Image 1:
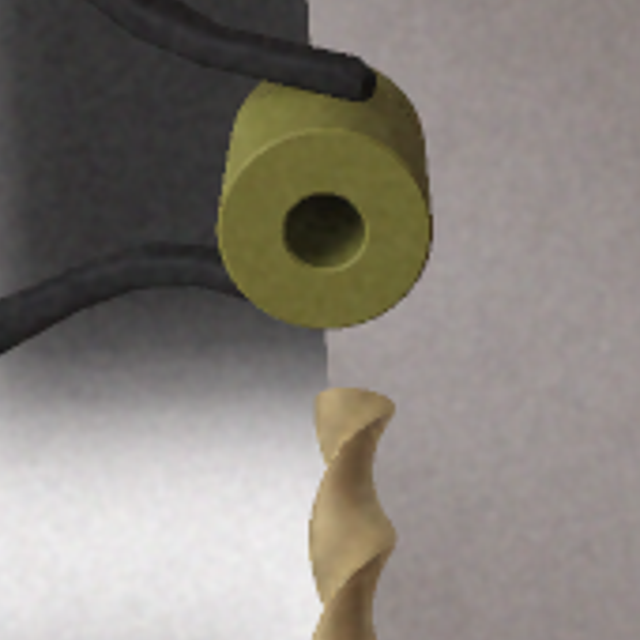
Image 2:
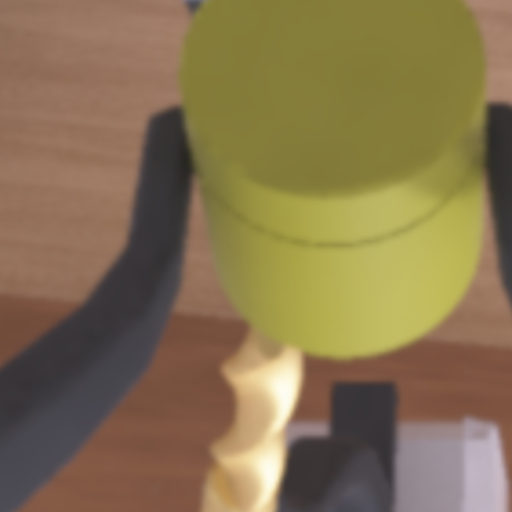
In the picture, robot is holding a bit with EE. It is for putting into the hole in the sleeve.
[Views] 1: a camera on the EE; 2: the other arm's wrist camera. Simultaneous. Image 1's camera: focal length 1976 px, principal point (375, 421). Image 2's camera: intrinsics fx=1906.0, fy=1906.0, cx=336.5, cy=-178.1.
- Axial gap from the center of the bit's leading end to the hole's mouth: 21.7 mm
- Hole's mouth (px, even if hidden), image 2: (346, 232)
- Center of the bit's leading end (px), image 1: (355, 403)
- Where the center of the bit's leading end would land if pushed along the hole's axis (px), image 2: (250, 197)
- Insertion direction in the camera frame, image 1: [-0.01, -0.45, 0.89]
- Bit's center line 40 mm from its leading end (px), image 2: (239, 498)
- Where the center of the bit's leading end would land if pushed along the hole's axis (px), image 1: (355, 305)
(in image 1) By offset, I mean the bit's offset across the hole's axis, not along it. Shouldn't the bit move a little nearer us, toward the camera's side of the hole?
Yes
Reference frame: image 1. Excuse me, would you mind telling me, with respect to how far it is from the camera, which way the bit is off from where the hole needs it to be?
Too far from the camera
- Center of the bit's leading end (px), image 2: (269, 322)
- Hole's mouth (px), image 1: (325, 232)
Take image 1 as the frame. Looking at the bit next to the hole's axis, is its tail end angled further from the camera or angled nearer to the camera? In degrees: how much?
Further, 8.5°
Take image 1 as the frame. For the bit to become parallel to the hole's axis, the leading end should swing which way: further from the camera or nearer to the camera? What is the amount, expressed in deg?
Further, 8.5°
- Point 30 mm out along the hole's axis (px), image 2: (359, 396)
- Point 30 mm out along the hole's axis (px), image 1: (320, 364)
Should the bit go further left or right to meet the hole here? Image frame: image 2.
right
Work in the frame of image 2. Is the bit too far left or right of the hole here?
left
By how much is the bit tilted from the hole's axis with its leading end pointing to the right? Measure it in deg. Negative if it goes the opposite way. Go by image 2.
8.5
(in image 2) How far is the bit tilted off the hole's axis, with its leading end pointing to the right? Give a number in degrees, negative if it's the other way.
8.5
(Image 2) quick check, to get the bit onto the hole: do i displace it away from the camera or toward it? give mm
toward the camera, 4.1 mm
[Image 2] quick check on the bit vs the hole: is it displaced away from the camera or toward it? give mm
away from the camera, 4.1 mm
